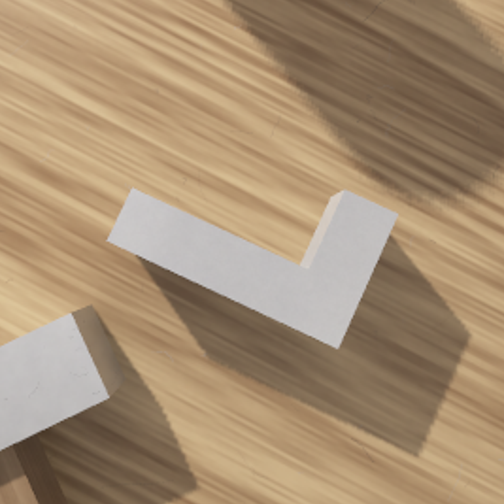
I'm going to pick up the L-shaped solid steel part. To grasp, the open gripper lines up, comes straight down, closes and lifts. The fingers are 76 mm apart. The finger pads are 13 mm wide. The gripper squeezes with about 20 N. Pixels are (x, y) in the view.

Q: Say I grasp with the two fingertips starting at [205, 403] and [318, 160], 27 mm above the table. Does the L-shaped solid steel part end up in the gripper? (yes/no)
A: yes
